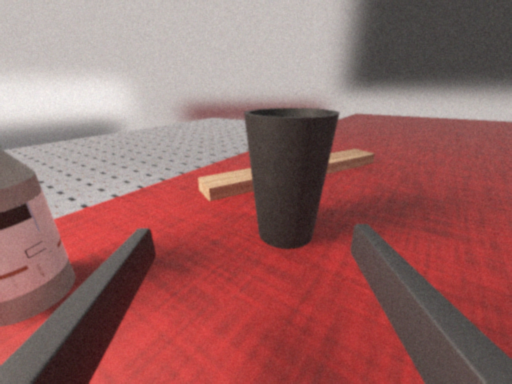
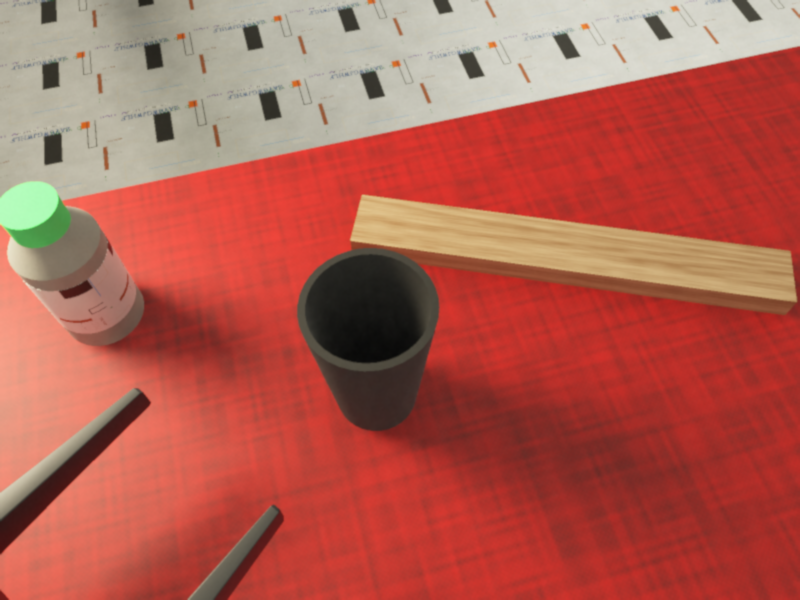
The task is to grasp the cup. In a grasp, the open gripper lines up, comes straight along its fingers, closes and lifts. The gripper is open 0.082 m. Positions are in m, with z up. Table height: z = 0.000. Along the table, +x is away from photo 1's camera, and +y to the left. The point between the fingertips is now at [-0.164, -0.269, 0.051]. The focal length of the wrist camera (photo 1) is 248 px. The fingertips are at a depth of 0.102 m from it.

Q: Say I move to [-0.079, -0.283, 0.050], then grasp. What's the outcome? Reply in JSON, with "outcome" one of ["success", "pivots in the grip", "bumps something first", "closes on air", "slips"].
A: {"outcome": "success"}

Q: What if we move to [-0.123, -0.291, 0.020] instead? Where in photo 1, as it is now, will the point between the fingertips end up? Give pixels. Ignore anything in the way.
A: [290, 244]

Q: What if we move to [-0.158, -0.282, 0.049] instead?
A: [283, 235]
